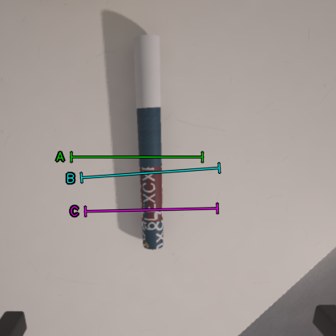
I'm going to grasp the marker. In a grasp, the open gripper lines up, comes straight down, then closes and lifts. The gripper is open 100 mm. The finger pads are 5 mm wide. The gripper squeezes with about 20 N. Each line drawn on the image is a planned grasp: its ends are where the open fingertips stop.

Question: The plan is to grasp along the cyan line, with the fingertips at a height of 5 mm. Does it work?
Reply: Yes
